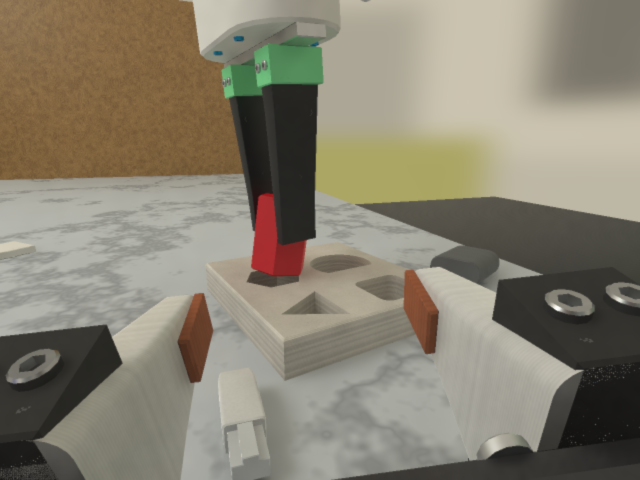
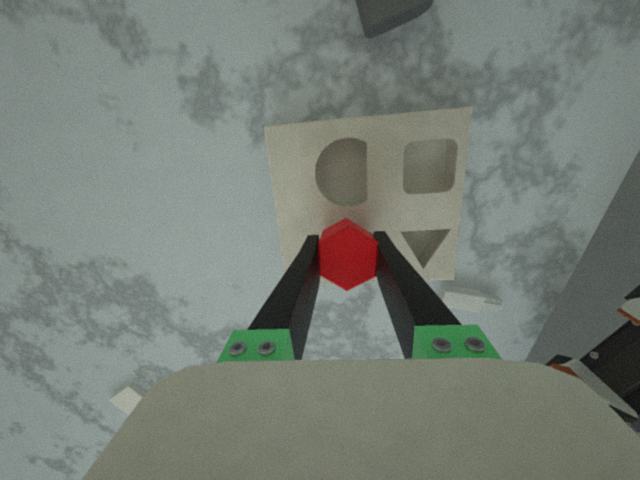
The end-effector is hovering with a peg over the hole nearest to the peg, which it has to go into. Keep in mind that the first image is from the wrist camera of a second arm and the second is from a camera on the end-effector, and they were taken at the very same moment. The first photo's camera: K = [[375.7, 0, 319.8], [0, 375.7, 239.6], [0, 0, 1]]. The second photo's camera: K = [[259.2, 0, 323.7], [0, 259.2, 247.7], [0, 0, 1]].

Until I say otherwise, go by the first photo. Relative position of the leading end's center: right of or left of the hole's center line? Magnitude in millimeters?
2 mm right
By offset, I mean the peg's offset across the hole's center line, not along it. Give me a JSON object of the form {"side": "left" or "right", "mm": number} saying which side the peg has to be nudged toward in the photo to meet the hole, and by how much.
{"side": "left", "mm": 2}
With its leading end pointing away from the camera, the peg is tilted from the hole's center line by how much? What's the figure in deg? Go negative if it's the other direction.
-3
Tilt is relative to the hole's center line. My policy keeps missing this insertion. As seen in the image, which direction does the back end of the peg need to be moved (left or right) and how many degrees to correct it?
Left, 8 degrees
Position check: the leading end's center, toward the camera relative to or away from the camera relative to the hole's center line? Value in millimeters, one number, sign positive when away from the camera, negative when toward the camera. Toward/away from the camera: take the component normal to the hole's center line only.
6
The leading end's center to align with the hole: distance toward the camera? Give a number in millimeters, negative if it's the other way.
6
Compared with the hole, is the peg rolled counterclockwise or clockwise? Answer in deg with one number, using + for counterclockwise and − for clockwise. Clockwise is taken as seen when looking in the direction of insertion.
-5
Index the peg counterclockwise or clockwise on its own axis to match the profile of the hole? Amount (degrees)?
5° counterclockwise
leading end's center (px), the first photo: (277, 269)
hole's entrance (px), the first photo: (273, 276)
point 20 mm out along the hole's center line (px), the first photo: (272, 245)
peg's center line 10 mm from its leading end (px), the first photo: (279, 254)
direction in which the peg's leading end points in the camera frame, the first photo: [-0.14, 0.97, 0.19]
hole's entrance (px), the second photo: (351, 247)
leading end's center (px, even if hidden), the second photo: (345, 243)
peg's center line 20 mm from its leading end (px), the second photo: (346, 249)
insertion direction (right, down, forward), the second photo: [0.05, -0.35, 0.93]
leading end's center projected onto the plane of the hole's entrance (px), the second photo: (344, 241)
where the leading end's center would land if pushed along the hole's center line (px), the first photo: (277, 273)
